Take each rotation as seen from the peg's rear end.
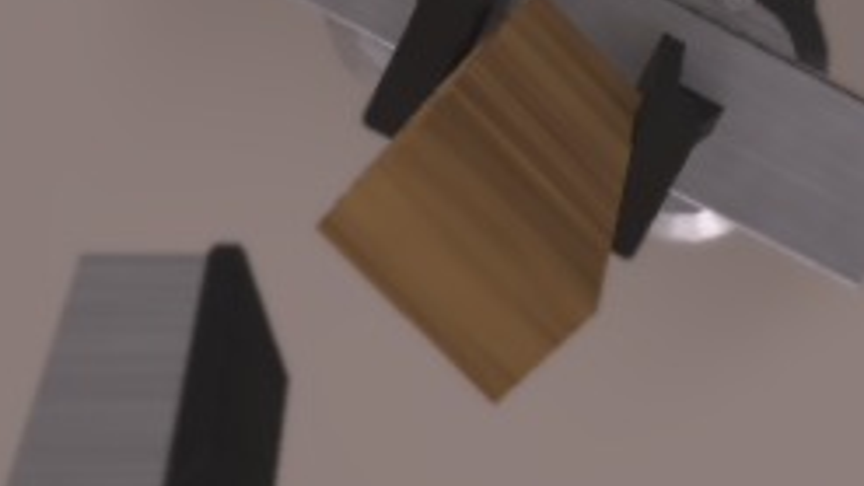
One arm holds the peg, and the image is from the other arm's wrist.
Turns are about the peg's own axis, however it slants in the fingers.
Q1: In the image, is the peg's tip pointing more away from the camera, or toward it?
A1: toward

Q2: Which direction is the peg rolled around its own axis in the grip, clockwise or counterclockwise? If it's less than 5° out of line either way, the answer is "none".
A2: counterclockwise
